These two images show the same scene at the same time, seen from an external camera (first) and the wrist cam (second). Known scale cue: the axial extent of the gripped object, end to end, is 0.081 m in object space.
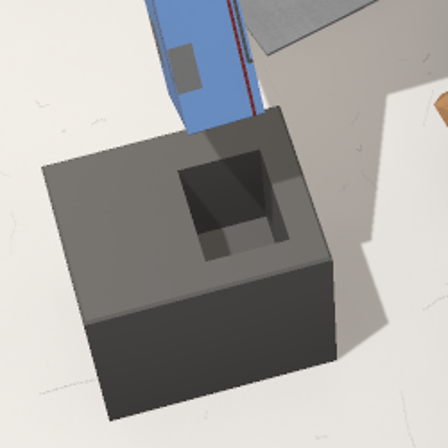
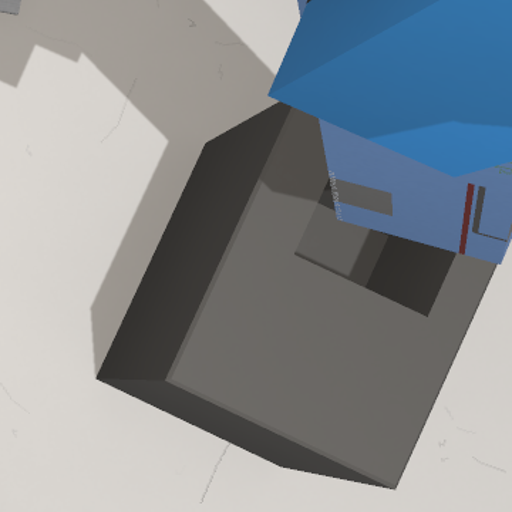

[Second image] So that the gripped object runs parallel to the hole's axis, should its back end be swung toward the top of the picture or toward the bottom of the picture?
Down
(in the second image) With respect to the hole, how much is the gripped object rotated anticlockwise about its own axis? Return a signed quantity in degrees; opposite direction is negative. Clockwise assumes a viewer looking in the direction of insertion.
2
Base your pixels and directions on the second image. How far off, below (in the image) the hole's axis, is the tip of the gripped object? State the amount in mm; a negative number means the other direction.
-3.8
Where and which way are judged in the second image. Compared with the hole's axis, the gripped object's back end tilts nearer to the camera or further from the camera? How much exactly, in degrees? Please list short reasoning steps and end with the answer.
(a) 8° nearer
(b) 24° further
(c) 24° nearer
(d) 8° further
Leading end at x=437, y=190
10 mm back along its center line: x=439, y=161
If it were straight, that would be at x=489, y=176
The difference has a component of 36.2 px nearer to the camera
At about 9.14 px/mm, that's 36.2 / 9.14 = 4.0 mm
Its back end leans asin(4.0 / 10) = 24° that way, so its leading end points further from the camera
Answer: c
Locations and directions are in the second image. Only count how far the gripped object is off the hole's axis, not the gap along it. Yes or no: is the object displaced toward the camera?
Yes
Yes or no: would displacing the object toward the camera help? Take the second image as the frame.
No
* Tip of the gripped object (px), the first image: x=216, y=104
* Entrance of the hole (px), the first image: x=233, y=204
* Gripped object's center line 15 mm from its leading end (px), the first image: x=196, y=23
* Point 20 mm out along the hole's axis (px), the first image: x=225, y=140
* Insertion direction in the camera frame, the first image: [0.05, 0.46, 0.89]
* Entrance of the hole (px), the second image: x=383, y=235
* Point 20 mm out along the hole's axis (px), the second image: x=469, y=215
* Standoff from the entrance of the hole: 22.6 mm
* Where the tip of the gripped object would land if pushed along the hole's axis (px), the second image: x=345, y=216
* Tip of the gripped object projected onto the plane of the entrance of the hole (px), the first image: x=225, y=178
